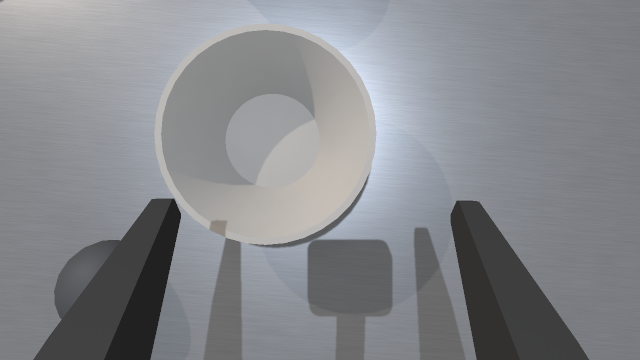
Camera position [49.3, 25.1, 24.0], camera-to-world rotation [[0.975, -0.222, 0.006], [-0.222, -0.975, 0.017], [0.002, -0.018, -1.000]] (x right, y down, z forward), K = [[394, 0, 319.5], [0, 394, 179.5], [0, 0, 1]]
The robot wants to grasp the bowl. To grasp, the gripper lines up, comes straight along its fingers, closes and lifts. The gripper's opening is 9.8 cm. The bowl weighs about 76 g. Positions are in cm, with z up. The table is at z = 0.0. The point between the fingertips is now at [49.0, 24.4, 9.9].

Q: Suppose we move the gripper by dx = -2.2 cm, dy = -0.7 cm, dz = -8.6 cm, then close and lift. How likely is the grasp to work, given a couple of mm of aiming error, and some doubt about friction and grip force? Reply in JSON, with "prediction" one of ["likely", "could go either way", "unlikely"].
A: {"prediction": "unlikely"}

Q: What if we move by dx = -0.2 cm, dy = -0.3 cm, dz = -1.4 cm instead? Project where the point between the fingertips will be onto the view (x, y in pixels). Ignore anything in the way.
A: [312, 214]

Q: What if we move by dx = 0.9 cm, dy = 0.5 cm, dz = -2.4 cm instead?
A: [334, 186]

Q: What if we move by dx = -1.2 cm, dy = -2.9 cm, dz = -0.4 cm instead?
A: [300, 290]

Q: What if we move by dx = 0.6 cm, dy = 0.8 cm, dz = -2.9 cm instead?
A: [325, 181]
